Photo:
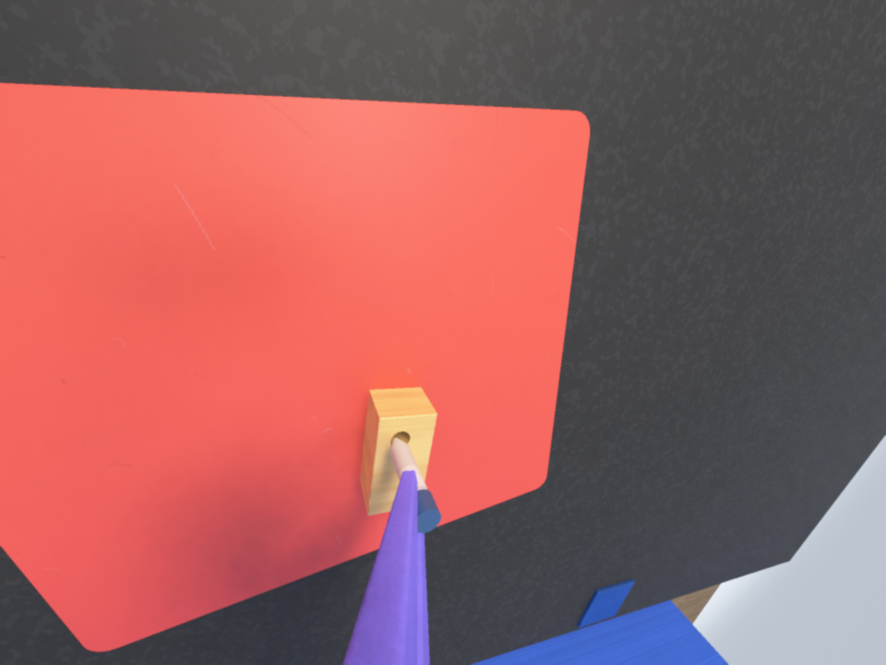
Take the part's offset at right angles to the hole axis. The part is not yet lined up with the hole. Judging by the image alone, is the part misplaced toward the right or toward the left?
Toward the left

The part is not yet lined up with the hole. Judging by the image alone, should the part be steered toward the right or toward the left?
Toward the right

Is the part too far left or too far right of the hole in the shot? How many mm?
Left, 2 mm

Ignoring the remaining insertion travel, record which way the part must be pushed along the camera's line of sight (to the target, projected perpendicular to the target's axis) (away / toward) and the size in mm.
Away, 1 mm

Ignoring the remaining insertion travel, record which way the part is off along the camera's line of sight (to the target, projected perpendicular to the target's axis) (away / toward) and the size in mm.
Toward, 1 mm
